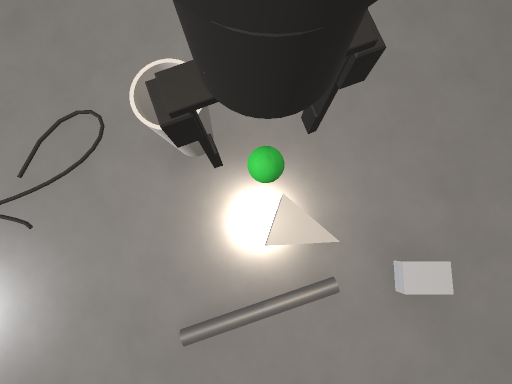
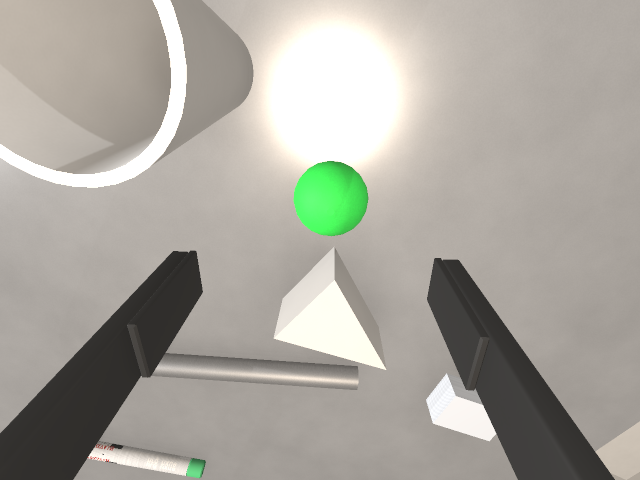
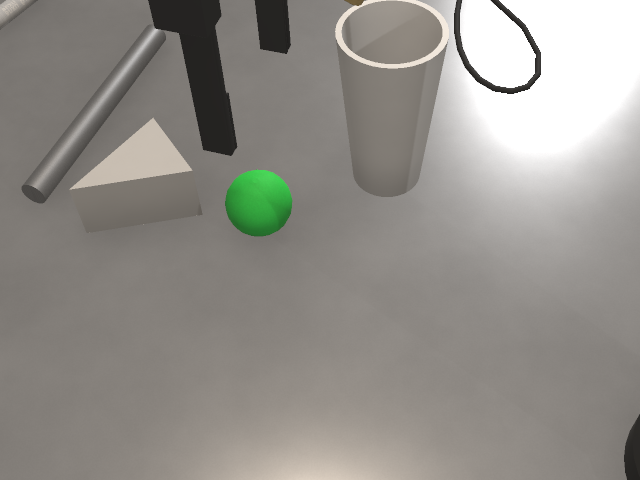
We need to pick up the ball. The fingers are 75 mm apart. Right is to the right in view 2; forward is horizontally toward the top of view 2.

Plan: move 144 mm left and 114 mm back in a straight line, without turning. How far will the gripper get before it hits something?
All the way
